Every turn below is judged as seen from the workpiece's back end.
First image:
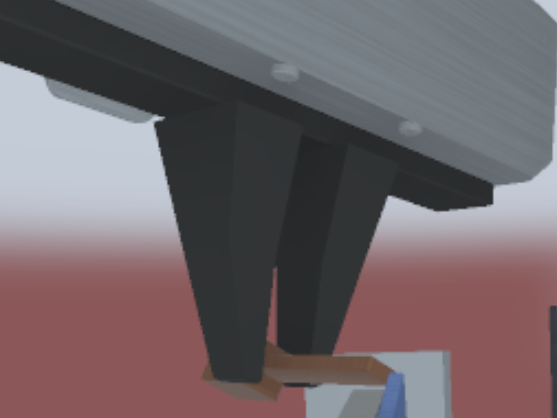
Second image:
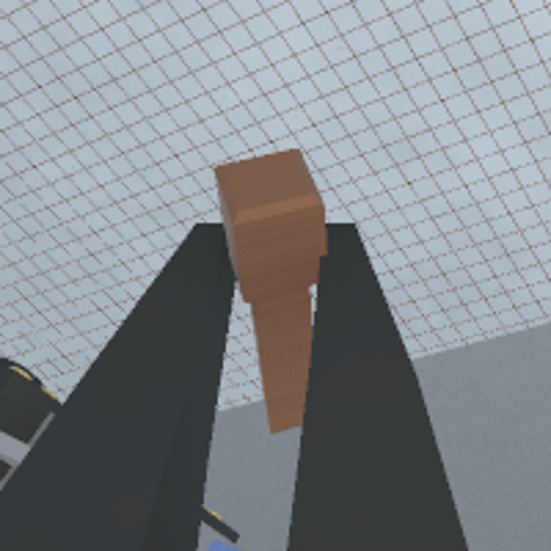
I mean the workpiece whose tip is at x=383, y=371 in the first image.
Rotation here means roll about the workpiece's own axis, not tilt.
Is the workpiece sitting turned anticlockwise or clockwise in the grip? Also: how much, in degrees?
20° anticlockwise
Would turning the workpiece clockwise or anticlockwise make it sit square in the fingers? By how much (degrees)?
20° clockwise
